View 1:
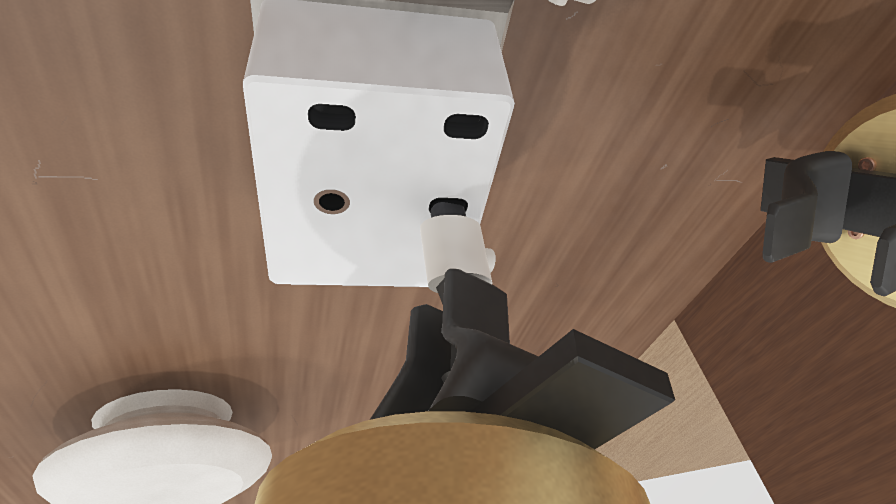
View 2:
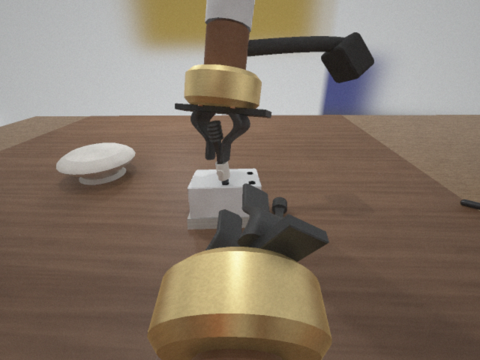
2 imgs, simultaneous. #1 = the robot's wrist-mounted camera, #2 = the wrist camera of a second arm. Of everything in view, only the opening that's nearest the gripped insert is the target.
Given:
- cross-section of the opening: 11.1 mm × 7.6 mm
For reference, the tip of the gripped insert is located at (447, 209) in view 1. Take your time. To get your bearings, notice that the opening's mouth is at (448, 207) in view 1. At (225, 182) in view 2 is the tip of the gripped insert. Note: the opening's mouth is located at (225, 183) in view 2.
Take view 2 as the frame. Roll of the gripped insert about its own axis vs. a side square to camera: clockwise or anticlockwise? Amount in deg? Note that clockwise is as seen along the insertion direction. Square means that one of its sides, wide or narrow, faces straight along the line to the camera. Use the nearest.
Can't tell exactly from this view: probably between 31° clockwise and 21° anticlockwise. A closer look or another angle would help.
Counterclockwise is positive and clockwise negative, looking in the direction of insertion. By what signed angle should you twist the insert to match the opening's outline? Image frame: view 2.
+16°
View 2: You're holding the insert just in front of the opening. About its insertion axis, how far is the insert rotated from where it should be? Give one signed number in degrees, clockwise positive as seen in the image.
+16°
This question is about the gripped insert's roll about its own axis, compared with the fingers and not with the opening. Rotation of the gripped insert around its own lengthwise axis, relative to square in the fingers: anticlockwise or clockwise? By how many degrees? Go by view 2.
9° anticlockwise
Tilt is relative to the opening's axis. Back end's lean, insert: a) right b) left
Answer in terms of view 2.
b
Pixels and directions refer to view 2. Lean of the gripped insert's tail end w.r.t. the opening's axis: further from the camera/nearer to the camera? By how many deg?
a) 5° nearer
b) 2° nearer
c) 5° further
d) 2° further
a
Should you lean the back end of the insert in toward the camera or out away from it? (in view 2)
away
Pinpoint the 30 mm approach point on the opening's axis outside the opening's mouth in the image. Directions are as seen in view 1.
(458, 294)
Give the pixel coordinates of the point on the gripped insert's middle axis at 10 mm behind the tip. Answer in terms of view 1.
(452, 239)
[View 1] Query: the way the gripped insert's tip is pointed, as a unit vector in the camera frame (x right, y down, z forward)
[-0.15, -0.85, 0.51]
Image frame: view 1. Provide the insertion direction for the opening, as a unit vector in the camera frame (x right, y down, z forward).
[-0.09, -0.77, 0.63]
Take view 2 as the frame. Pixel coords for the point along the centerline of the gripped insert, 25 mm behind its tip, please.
(221, 161)
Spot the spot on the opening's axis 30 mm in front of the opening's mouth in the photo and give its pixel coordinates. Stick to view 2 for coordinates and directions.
(224, 156)
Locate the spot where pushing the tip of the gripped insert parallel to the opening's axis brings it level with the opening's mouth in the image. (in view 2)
(225, 183)
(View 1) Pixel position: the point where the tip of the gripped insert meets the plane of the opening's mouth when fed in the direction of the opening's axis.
(447, 207)
